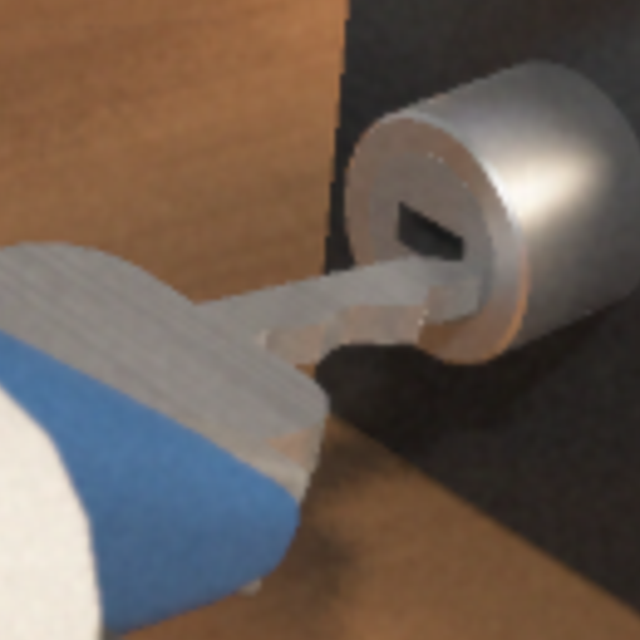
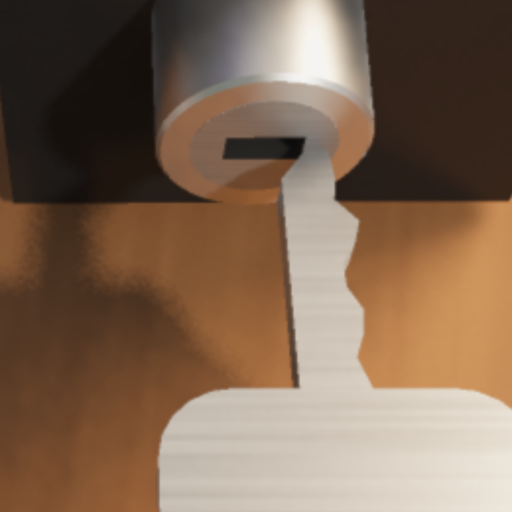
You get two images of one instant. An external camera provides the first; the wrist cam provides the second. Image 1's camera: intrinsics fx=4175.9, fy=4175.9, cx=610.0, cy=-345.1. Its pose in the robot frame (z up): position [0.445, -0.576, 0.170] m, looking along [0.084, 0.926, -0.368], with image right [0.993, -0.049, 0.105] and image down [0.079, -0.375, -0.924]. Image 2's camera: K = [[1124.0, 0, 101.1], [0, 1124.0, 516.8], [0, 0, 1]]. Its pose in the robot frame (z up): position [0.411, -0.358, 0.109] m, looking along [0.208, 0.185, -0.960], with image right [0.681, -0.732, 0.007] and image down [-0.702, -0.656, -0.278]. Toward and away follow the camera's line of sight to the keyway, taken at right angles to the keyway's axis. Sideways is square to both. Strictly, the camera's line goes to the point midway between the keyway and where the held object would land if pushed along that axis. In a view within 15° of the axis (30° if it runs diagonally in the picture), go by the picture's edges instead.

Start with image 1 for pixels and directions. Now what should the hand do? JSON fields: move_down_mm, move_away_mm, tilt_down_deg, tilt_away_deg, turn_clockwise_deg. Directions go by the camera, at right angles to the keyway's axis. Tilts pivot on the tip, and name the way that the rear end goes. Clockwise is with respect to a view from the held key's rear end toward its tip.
{"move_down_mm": -3.9, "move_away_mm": 2.4, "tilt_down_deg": 7, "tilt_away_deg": 5, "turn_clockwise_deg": 0}
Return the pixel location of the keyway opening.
(430, 239)
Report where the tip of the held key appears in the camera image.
(470, 286)
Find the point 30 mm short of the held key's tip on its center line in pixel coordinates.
(127, 367)
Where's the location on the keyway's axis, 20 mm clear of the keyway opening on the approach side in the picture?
(204, 334)
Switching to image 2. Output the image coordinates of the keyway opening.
(263, 148)
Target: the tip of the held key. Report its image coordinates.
(313, 161)
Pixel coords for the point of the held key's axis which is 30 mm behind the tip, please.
(347, 489)
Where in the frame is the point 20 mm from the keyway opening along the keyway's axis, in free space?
(276, 377)
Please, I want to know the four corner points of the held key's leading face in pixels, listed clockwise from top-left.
(305, 150), (327, 150), (321, 173), (300, 173)
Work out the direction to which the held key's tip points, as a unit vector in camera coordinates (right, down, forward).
[0.00, -0.91, 0.42]
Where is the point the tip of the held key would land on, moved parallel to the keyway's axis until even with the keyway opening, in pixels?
(313, 158)
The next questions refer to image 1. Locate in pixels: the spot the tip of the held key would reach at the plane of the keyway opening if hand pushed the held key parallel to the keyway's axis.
(474, 285)
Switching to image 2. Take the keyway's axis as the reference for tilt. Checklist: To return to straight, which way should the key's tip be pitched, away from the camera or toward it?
The tip should be pitched 9° toward the camera.
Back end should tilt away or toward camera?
away
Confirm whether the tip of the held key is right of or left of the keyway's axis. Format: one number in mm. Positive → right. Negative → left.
3.9
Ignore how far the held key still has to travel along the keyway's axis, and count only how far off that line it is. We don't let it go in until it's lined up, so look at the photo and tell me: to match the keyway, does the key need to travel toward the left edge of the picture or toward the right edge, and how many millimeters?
Toward the left edge, 3.9 mm
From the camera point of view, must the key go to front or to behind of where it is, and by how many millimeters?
To front, 2.2 mm
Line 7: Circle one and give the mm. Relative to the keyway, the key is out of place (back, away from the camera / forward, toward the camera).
Back, away from the camera, 2.2 mm
